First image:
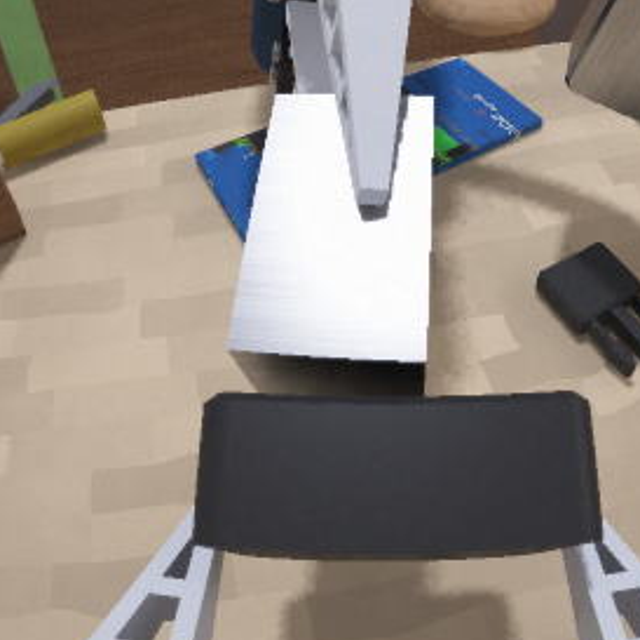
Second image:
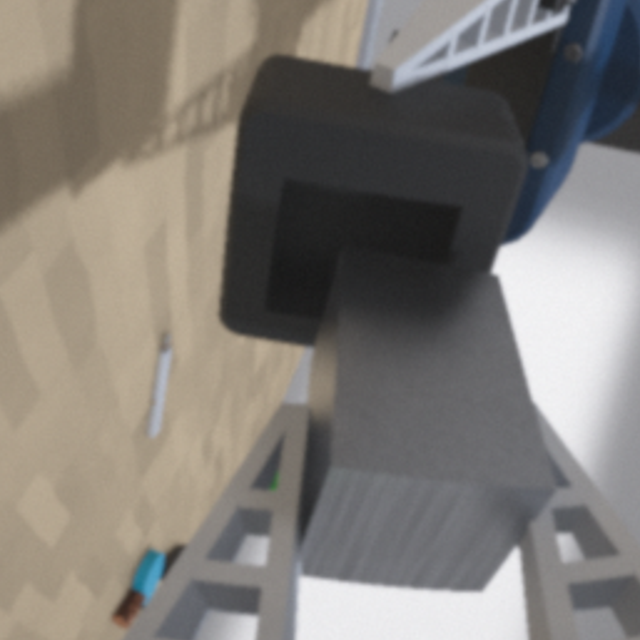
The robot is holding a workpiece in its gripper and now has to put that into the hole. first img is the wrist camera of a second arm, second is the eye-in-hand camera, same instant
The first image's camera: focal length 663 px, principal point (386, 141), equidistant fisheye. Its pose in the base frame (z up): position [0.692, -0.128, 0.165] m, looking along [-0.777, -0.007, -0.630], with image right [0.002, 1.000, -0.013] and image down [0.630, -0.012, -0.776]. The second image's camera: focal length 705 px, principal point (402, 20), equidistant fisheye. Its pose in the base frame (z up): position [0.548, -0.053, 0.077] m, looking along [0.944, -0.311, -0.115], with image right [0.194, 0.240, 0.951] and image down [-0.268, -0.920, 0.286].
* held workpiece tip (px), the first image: (334, 386)
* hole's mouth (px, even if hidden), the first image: (382, 433)
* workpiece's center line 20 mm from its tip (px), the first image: (346, 268)
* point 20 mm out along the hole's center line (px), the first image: (382, 318)
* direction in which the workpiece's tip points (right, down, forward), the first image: [-0.06, 0.79, -0.61]
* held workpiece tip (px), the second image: (401, 320)
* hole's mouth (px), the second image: (358, 263)
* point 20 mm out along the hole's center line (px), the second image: (356, 345)
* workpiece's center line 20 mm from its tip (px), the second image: (406, 402)
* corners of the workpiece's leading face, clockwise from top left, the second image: (343, 244), (499, 274), (452, 383), (310, 359)
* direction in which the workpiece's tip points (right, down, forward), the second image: [-0.04, -0.27, 0.96]
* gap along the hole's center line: 5.2 mm
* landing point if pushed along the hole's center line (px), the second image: (400, 300)
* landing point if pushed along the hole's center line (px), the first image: (333, 419)

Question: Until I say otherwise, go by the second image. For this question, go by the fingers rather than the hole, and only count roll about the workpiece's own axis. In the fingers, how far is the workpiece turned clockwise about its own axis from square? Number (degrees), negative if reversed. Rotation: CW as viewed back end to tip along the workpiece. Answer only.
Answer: 13.9

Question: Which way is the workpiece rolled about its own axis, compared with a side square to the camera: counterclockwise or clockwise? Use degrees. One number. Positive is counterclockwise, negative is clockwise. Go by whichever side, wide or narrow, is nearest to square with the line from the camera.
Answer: -17.6

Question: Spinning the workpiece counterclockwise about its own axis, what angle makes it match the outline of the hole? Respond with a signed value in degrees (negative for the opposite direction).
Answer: 3.4

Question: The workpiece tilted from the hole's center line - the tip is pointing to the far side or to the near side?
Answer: far side

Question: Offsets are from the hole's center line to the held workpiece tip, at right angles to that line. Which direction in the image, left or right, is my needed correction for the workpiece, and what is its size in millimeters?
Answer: Left, 7.3 mm

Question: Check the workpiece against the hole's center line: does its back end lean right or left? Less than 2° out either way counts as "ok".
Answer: ok

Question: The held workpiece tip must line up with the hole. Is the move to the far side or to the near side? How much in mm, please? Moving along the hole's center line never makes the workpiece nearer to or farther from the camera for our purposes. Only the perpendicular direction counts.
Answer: near side, 8.9 mm

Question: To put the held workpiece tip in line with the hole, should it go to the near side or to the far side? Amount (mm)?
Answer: near side, 8.9 mm
